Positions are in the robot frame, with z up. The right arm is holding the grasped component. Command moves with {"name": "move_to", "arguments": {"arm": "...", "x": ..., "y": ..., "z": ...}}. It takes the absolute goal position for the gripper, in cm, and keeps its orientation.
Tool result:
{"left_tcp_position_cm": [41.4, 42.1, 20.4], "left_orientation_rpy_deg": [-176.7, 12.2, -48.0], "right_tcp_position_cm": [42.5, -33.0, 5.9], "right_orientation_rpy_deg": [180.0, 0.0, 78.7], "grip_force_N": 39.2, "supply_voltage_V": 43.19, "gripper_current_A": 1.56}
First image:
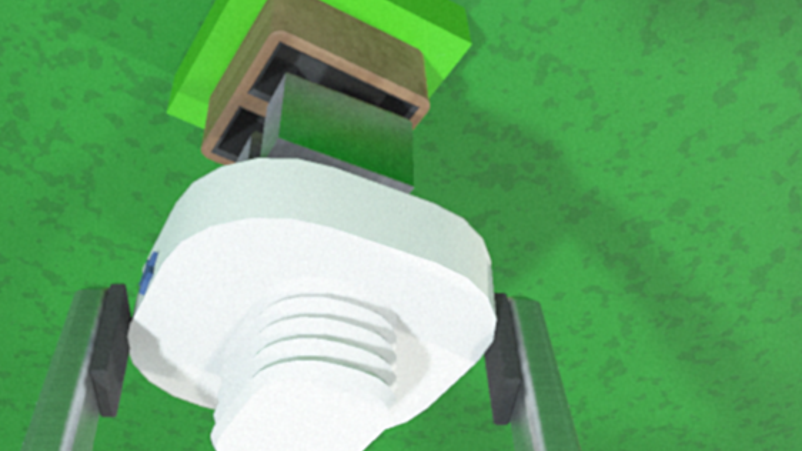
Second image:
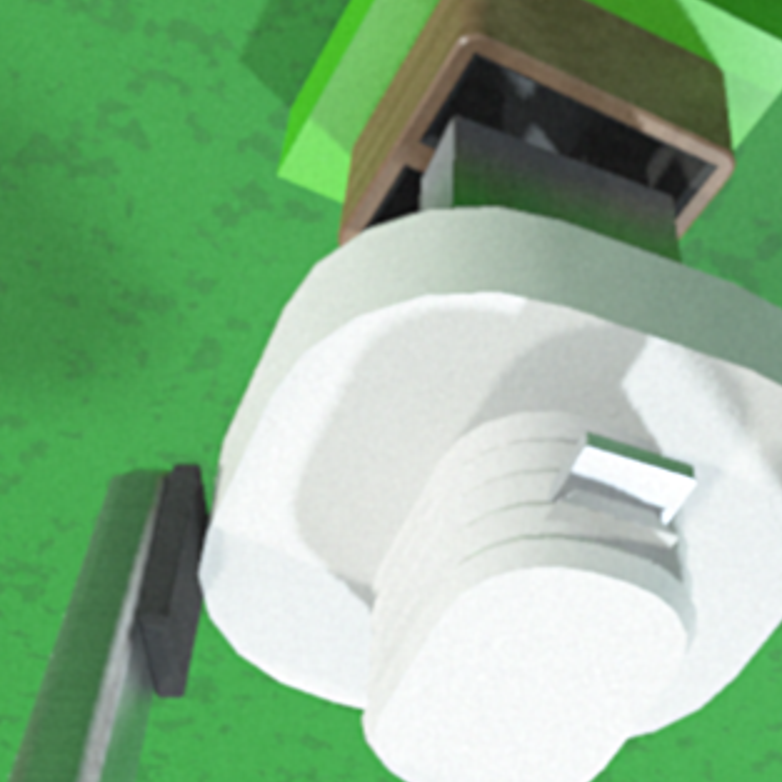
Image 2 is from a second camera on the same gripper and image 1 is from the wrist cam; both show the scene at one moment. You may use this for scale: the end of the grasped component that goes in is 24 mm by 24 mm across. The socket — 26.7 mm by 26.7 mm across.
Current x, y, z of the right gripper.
[42.5, -33.0, 5.9]
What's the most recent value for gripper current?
1.56 A
